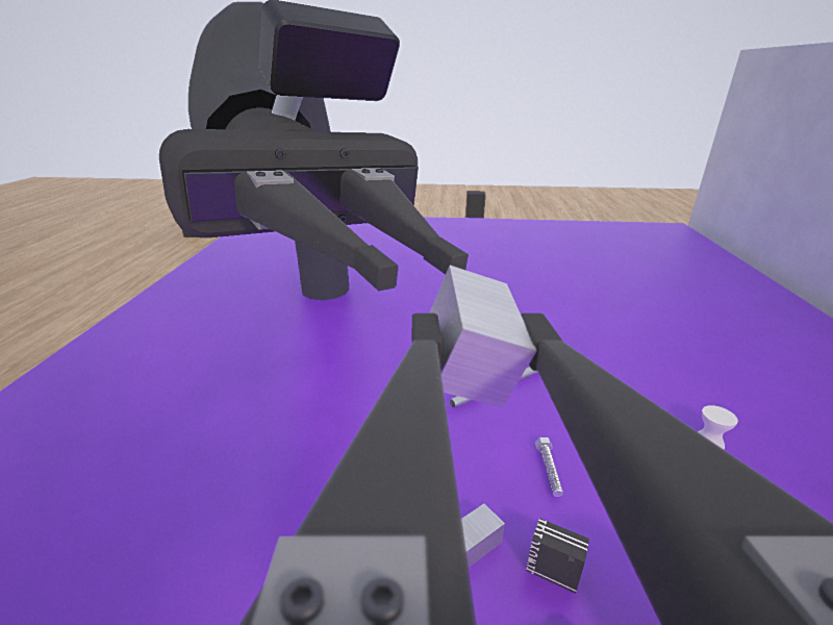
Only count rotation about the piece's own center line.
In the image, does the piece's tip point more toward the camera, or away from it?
Away
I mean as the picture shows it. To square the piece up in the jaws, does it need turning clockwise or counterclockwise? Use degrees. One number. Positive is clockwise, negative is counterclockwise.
-19
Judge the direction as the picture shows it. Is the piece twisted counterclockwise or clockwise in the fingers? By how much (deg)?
19° clockwise
